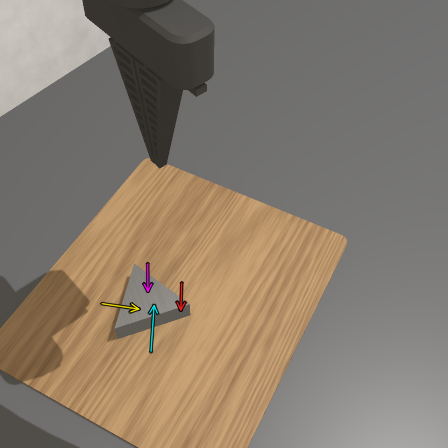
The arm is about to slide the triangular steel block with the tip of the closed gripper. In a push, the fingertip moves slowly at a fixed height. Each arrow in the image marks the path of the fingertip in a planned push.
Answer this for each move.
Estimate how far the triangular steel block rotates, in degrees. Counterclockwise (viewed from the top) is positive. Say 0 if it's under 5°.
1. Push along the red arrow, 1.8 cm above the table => -18
